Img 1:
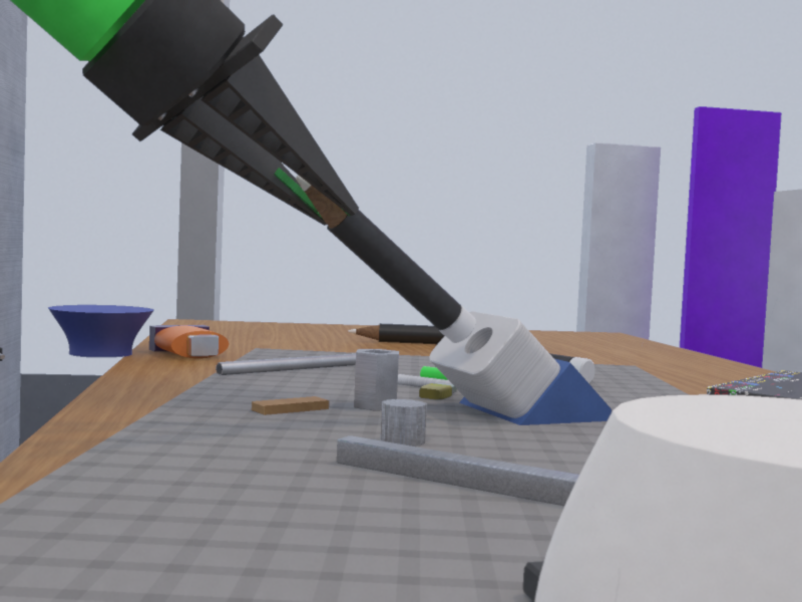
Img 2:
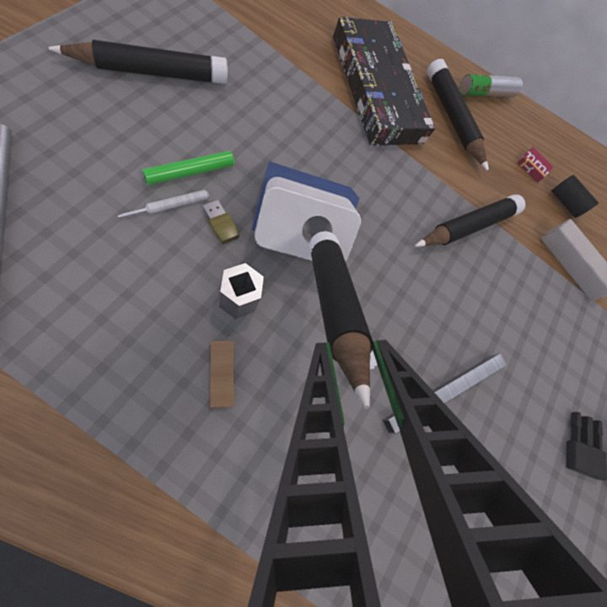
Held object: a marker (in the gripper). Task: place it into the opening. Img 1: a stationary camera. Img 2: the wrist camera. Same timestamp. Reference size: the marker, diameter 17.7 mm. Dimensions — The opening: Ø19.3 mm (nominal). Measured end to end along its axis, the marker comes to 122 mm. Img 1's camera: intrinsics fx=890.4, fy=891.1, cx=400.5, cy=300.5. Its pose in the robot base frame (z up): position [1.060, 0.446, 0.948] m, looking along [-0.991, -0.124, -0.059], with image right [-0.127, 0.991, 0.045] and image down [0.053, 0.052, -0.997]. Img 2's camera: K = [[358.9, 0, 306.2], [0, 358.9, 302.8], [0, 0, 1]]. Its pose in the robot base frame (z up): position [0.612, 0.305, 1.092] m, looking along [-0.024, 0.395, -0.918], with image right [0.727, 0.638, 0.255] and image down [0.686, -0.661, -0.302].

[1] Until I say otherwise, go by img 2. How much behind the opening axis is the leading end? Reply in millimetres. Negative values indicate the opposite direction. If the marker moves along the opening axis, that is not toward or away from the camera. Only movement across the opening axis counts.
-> 5
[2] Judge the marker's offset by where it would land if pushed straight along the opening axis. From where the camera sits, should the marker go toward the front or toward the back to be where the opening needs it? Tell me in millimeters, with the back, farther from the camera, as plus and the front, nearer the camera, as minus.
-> -5 mm
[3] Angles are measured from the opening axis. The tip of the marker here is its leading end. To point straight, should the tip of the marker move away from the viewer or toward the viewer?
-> away
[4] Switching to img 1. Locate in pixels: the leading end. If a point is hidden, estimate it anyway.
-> [464, 330]
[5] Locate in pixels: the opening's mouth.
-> [478, 340]
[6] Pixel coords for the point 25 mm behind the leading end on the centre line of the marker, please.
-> [432, 301]
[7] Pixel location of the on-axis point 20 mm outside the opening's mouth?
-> [455, 315]
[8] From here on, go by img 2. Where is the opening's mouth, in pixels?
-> [317, 230]
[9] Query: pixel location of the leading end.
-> [323, 244]
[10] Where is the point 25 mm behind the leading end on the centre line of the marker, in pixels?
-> [329, 264]
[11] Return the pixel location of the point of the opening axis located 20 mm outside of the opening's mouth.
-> [320, 241]
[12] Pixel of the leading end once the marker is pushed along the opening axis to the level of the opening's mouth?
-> [322, 238]
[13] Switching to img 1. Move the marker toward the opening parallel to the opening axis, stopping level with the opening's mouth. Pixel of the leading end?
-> [478, 346]
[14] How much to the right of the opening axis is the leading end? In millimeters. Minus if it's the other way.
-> -2
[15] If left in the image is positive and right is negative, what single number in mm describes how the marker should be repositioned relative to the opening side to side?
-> -2 mm
